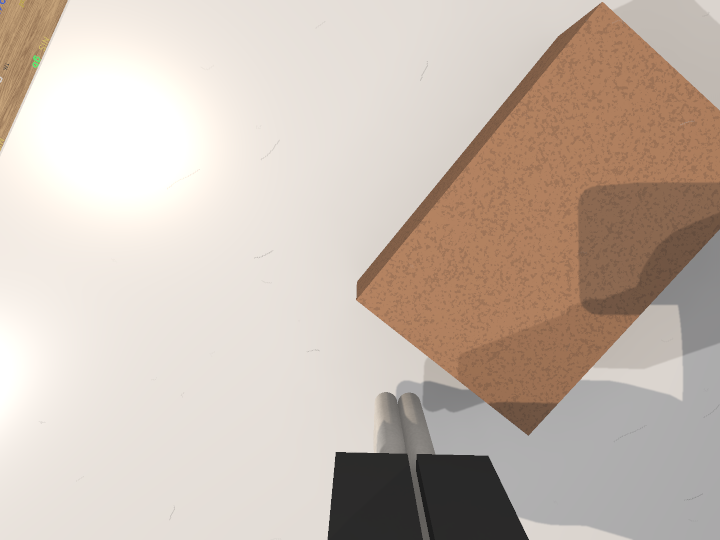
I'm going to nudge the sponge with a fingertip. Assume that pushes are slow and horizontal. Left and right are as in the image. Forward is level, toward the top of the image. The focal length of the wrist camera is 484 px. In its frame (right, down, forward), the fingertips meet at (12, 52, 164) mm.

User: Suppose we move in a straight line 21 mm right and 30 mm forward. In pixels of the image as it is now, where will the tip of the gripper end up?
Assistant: (462, 337)

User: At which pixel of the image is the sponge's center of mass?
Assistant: (543, 230)

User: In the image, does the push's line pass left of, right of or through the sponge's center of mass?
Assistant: Through it

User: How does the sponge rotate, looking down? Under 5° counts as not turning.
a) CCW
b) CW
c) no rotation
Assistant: c

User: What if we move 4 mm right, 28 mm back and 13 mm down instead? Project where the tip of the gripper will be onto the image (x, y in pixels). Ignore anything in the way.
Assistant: (404, 475)

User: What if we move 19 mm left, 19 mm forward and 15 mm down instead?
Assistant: (341, 352)
